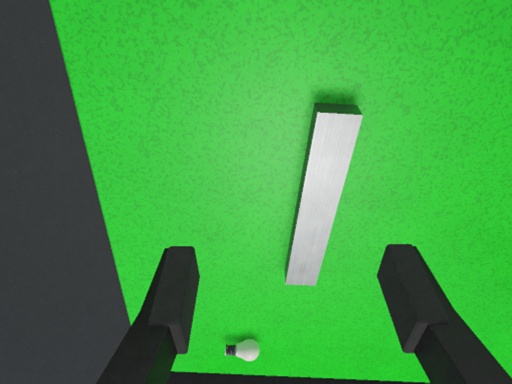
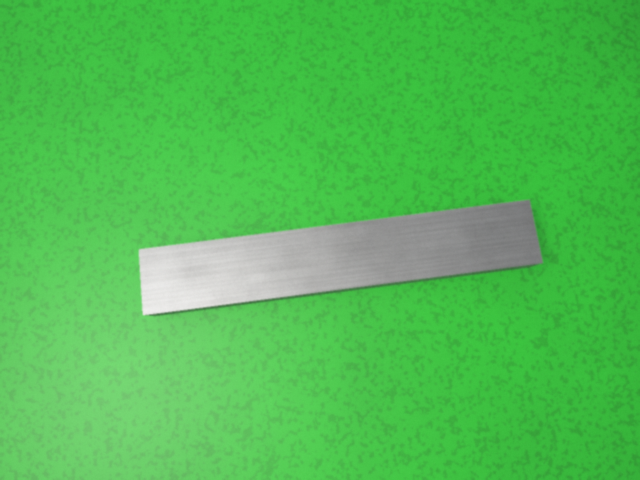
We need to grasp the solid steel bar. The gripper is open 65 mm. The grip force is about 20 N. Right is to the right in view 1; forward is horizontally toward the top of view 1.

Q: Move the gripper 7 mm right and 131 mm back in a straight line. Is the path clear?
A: Yes
